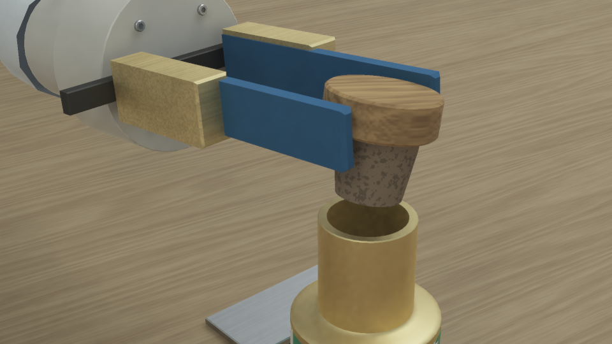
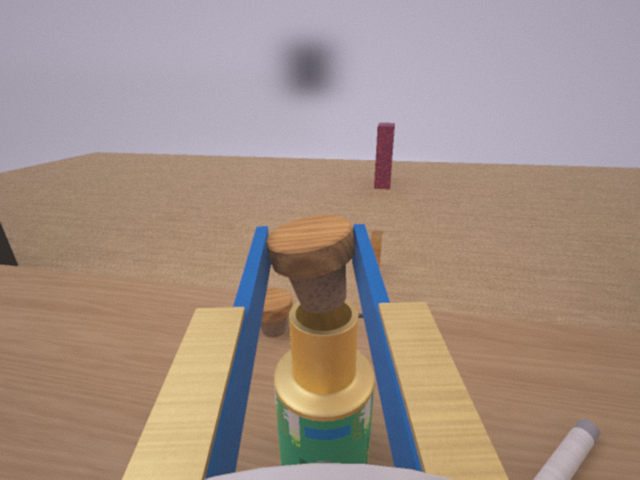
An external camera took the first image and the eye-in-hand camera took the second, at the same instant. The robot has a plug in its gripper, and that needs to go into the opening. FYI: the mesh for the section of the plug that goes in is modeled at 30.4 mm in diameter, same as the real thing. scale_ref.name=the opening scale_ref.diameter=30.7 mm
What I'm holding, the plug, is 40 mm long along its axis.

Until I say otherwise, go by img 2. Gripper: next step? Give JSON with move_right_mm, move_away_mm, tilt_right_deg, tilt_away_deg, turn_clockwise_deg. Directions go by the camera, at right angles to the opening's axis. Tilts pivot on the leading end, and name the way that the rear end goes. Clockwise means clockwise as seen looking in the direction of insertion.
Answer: {"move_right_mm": 0.1, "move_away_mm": 0.1, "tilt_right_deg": 11, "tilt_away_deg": 0, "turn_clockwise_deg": 0}
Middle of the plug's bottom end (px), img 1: (368, 194)
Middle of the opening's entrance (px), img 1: (367, 215)
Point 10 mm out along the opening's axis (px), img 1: (368, 192)
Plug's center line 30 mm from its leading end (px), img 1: (380, 115)
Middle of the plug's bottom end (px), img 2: (323, 298)
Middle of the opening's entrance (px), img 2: (323, 312)
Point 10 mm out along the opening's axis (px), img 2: (323, 297)
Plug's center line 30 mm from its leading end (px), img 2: (312, 248)
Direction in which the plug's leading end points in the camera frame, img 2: [0.19, 0.90, 0.40]
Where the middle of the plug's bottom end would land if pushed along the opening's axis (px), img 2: (323, 312)
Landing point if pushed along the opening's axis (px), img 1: (367, 215)
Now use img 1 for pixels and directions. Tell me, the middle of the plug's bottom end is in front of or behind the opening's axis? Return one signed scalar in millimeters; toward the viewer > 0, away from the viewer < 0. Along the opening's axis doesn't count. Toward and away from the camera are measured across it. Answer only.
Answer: -0.1
